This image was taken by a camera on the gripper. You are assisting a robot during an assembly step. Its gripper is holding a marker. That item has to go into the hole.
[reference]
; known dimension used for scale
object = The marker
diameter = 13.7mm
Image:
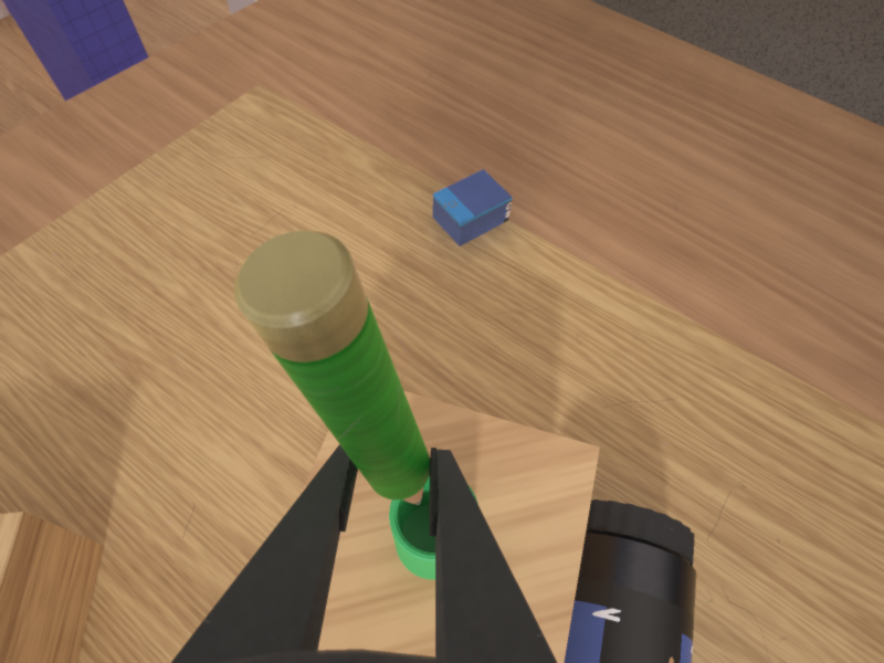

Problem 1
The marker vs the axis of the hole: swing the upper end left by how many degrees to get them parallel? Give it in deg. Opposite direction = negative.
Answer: -7.6
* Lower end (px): [418, 502]
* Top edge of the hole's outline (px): [434, 476]
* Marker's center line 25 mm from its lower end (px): [400, 470]
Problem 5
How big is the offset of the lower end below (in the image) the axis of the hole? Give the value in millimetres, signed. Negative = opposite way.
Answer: -0.1
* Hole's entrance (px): [434, 512]
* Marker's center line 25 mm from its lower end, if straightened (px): [415, 470]
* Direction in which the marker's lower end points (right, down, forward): [0.11, 0.52, 0.84]
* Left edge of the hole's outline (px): [397, 512]
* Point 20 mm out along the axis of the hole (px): [434, 491]
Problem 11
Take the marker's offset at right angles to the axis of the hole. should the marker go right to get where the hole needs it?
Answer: yes
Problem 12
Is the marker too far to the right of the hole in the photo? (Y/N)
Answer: N
